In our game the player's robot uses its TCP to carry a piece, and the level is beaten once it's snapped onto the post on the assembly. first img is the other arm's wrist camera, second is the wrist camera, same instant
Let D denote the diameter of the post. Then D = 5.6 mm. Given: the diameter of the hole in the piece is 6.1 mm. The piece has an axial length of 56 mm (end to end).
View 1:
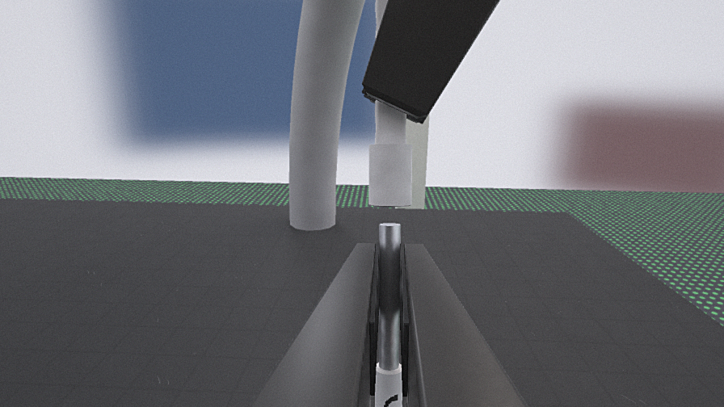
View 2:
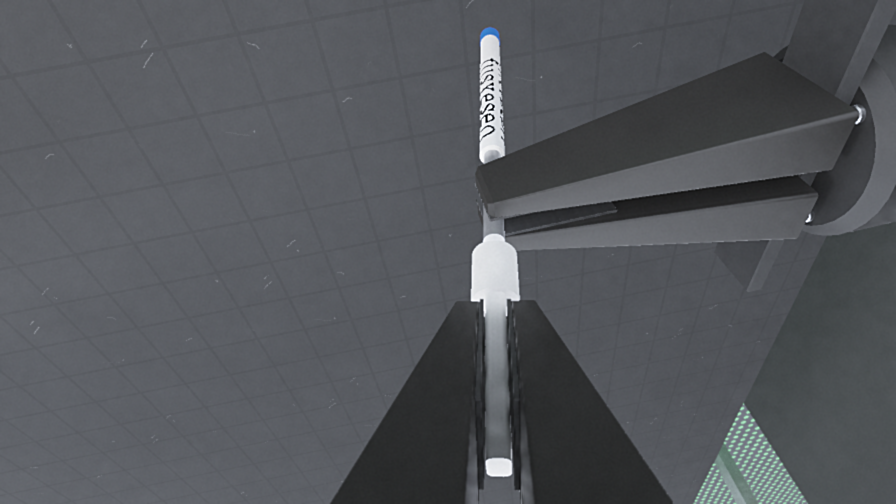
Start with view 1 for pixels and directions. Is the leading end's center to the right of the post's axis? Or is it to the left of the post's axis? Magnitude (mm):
0.0 mm

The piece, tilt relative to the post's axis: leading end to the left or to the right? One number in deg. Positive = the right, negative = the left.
0

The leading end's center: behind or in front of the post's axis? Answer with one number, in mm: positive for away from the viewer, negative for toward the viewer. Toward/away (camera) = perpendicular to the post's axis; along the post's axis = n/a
0.0
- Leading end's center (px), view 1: [390, 205]
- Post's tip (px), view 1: [389, 224]
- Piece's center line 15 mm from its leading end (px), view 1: [390, 149]
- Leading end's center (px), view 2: [494, 255]
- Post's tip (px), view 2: [494, 241]
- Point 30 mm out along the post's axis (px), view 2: [496, 332]
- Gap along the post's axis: 5.3 mm
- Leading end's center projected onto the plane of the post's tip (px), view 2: [494, 241]
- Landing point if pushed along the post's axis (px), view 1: [389, 224]
